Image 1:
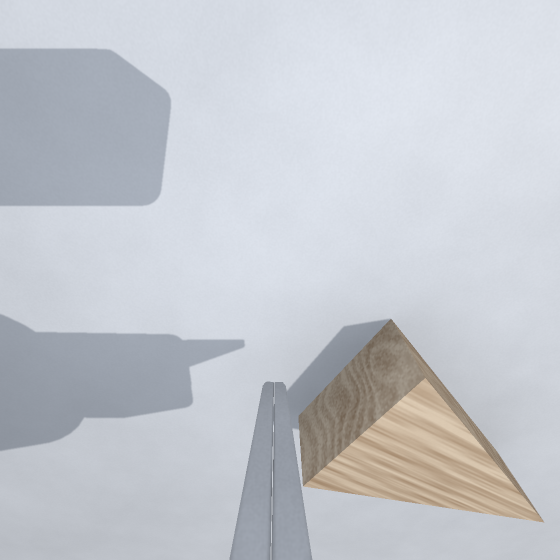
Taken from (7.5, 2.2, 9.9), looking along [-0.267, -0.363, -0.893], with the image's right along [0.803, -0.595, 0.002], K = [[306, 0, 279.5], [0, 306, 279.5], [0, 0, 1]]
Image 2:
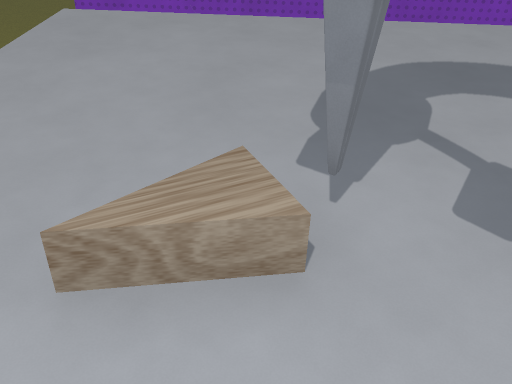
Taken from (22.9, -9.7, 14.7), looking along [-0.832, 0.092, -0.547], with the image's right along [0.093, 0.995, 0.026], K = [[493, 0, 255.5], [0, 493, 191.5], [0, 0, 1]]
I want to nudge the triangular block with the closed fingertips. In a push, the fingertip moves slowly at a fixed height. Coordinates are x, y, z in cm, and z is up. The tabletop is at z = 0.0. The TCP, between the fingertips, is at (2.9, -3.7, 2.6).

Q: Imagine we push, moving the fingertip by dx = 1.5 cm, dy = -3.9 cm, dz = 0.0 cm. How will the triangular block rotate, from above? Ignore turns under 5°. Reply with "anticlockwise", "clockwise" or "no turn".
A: no turn
